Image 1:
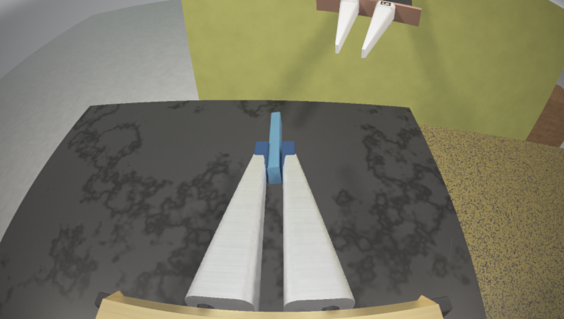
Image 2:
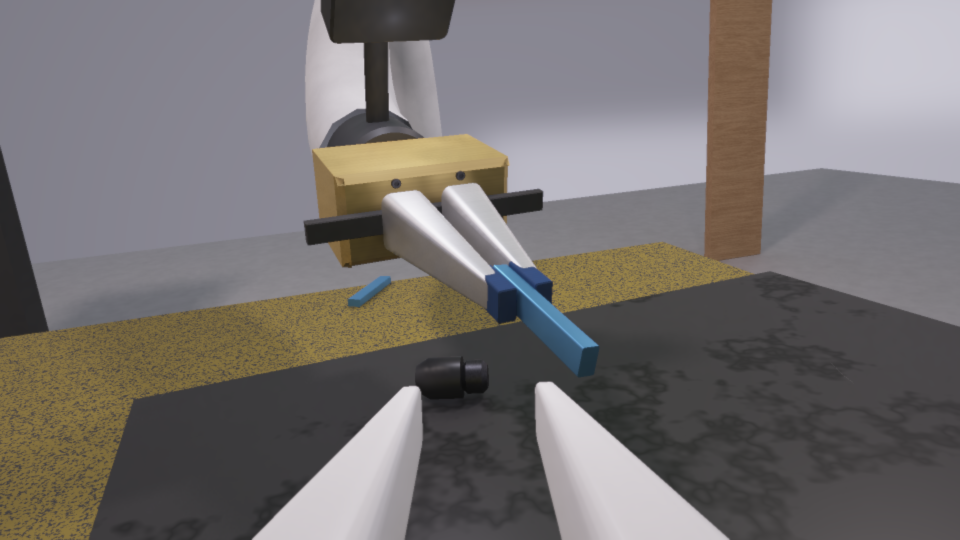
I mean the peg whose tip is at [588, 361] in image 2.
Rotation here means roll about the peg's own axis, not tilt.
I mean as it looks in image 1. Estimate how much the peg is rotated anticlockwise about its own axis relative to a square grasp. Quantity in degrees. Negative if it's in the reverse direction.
7
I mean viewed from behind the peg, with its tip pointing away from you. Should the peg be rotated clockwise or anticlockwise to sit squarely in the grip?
clockwise
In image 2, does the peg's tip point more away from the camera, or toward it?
toward
